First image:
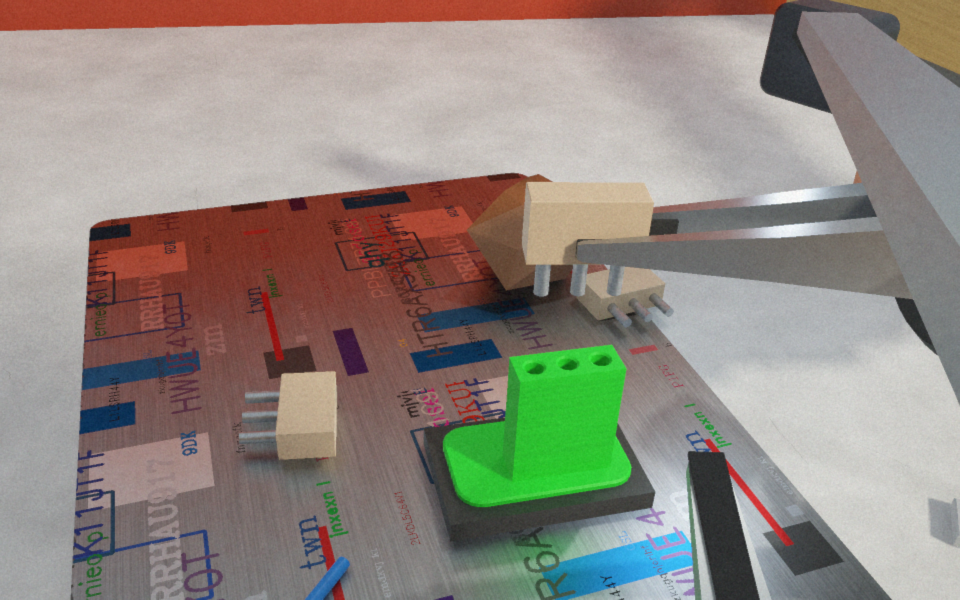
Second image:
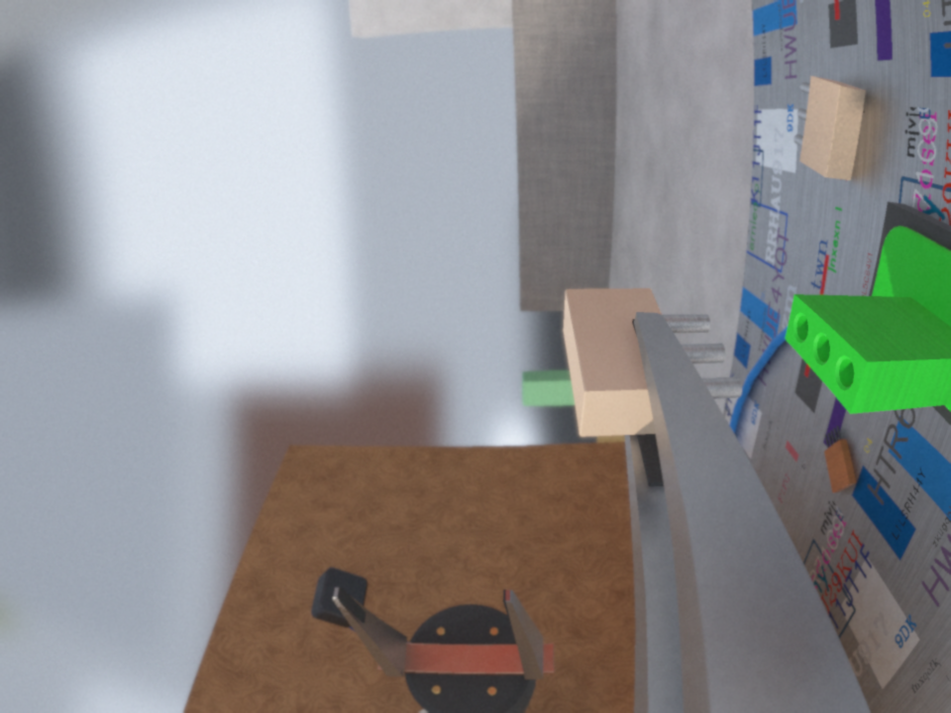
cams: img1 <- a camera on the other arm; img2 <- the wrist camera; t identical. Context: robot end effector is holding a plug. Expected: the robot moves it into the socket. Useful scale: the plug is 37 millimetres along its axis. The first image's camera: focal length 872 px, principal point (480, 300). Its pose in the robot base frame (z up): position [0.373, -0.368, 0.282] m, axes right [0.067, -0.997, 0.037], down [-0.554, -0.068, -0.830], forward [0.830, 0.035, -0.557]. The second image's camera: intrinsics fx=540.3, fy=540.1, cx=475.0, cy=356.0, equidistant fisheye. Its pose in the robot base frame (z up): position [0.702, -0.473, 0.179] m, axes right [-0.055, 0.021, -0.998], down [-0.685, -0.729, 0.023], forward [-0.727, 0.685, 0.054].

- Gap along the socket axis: 29.4 mm
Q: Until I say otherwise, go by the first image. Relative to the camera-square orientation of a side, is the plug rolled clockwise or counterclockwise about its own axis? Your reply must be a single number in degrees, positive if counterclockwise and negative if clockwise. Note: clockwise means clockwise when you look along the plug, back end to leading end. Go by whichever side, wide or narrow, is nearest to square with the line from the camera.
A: 13
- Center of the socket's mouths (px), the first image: (567, 362)
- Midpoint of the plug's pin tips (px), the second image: (721, 353)
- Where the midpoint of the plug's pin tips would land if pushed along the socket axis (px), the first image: (568, 363)
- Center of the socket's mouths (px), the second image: (821, 348)
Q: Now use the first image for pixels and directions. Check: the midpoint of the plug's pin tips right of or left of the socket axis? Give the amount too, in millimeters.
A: Right, 0.4 mm
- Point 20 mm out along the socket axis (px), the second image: (755, 350)
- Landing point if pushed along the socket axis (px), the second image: (821, 350)
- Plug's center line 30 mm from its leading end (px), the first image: (587, 210)
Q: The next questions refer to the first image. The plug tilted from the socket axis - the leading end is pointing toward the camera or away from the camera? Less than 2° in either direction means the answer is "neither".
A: neither
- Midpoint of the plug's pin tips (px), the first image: (577, 292)
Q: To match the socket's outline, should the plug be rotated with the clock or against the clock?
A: against
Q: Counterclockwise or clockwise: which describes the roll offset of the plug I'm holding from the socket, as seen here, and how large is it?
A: Clockwise, 10°.
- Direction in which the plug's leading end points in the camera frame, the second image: [1.00, -0.02, -0.06]
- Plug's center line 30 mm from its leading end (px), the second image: (600, 356)
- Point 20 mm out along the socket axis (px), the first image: (573, 315)
